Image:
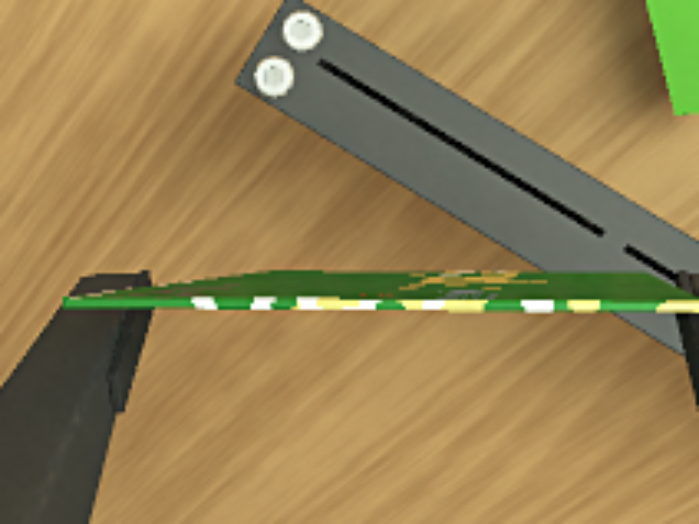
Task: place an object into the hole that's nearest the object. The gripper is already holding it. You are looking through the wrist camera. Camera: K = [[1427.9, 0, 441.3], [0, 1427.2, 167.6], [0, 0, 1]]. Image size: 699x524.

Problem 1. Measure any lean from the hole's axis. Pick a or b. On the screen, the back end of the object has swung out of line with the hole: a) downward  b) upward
b
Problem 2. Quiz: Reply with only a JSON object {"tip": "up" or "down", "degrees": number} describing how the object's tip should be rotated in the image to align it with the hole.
{"tip": "up", "degrees": 2}
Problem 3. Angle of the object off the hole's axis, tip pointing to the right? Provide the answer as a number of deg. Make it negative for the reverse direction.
4
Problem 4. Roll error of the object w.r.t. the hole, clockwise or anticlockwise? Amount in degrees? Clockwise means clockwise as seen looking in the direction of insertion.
31° anticlockwise
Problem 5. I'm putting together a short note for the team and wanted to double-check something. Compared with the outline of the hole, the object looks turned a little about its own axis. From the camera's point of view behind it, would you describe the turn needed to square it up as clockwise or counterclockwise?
Clockwise
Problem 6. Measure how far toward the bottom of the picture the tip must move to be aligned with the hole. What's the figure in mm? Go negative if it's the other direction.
-19
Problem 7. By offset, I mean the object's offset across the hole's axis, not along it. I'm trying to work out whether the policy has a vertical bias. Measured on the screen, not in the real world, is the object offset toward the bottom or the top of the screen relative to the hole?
Bottom
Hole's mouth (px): (461, 147)
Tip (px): (456, 274)
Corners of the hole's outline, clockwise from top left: (326, 60), (600, 227), (596, 234), (321, 67)
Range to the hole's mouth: 23.4 cm
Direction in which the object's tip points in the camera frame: [0.09, 0.05, 1.00]
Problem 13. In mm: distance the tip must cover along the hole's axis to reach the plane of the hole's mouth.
Can't tell exactly when looking along the axis: probably 22 to 46 mm. A look from the side would help.
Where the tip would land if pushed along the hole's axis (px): (458, 263)
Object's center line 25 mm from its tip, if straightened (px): (453, 287)
